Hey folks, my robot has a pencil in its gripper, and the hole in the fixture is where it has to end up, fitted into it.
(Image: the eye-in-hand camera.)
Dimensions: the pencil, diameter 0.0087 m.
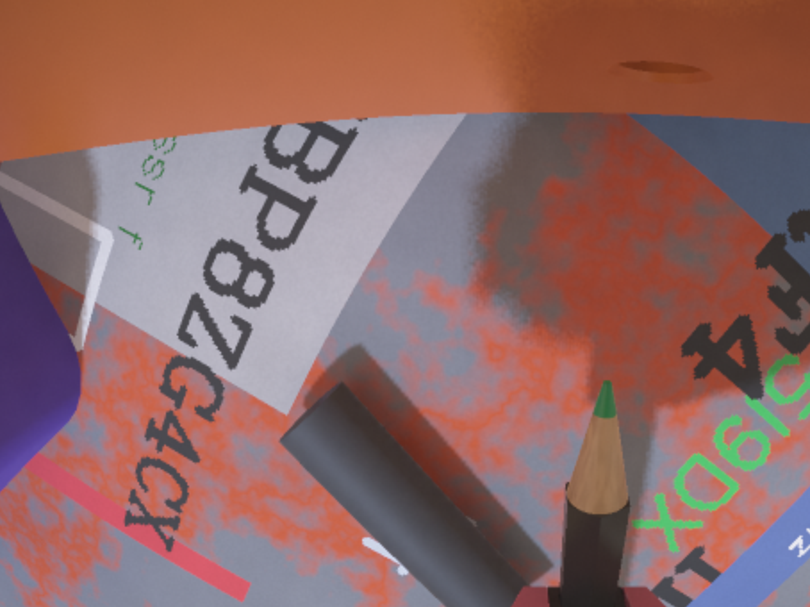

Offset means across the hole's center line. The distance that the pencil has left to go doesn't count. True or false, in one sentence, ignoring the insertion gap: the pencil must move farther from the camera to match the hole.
True, it must move farther from the camera.
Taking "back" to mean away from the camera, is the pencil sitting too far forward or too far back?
too far forward
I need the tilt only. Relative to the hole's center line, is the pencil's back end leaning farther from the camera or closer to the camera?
Farther
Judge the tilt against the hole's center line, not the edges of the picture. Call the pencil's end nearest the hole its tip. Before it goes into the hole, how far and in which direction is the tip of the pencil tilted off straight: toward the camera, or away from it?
9° toward the camera
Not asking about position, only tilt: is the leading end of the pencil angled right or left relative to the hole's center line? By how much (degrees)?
Right, 1 deg
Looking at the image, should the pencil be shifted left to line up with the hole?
No
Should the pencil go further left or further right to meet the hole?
right
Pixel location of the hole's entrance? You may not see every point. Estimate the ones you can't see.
x=660, y=73
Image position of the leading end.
x=607, y=381
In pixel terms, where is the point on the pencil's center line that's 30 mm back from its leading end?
x=588, y=577
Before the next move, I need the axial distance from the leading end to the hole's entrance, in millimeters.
34 mm
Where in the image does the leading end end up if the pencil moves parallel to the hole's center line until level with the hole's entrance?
x=620, y=57
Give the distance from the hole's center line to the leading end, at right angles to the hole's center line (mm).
7 mm
